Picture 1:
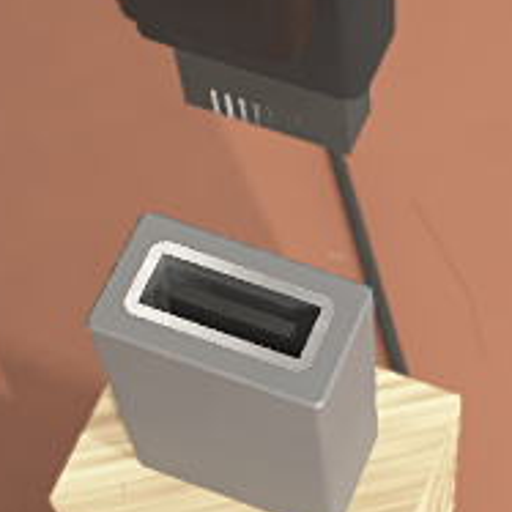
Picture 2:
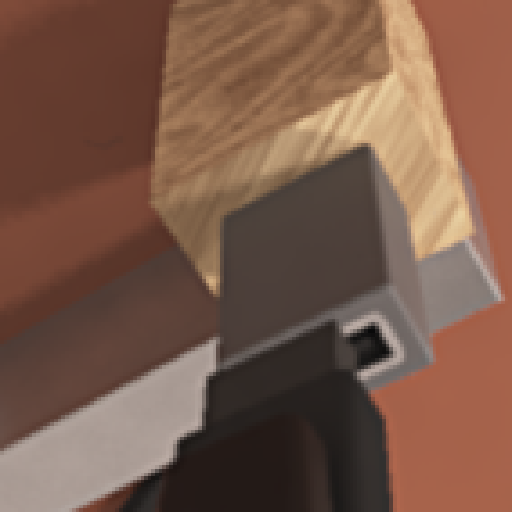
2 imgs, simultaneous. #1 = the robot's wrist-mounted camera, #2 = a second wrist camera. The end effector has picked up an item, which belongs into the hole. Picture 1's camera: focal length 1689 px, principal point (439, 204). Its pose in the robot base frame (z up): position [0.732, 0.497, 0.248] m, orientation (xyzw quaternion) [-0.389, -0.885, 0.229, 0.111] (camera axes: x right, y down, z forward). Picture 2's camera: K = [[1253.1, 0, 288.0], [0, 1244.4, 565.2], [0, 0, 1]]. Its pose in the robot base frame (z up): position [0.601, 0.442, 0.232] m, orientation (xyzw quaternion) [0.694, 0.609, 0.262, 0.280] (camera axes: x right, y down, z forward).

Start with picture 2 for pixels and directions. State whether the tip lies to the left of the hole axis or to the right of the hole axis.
Left
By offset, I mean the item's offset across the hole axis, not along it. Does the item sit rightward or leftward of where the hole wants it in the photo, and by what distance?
Leftward, 5 mm
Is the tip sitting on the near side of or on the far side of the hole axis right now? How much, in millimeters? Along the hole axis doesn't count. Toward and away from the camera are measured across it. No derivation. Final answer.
12 mm to the near side
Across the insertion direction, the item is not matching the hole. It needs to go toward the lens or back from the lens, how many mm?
Back from the lens, 12 mm.
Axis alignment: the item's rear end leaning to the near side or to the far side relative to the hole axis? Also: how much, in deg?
0.2 degrees to the far side
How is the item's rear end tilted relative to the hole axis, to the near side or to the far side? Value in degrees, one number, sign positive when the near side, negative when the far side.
-0.2
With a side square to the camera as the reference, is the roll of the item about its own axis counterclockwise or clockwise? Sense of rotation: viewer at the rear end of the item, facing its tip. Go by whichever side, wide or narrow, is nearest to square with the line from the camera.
Counterclockwise
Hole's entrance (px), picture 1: (229, 305)
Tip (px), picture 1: (278, 108)
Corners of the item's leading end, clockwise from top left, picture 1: (209, 61), (371, 111), (349, 156), (186, 104)
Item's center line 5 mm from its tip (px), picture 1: (273, 75)
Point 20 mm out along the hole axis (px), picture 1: (207, 198)
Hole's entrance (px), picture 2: (325, 365)
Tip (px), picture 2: (280, 363)
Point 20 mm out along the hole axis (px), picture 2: (333, 472)
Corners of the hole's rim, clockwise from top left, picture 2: (256, 376), (375, 321), (395, 355), (278, 408)
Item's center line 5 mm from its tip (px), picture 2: (279, 391)
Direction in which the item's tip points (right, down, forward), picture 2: [0.00, -0.71, 0.70]
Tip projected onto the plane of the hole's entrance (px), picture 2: (277, 285)
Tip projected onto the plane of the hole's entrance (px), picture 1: (288, 194)
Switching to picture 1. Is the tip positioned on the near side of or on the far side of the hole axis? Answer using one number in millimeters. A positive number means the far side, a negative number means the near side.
11
